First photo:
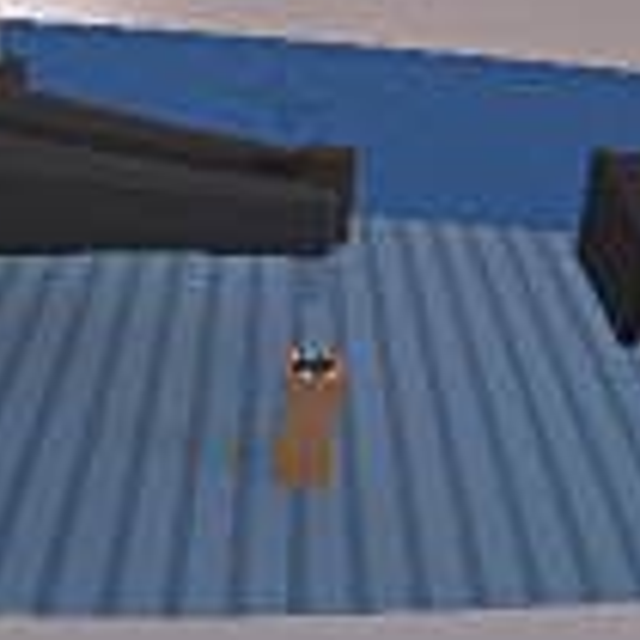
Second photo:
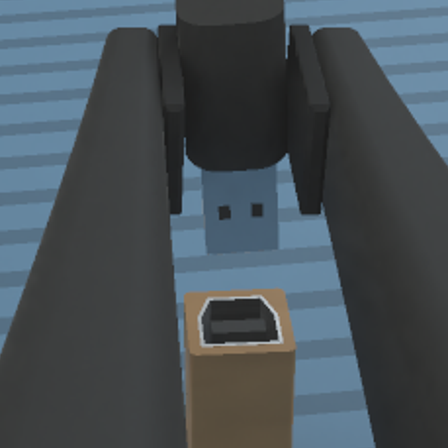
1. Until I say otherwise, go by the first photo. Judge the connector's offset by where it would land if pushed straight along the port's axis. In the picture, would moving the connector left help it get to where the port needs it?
No
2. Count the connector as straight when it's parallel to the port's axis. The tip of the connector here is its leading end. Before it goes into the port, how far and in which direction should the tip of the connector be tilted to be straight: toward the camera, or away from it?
3° away from the camera
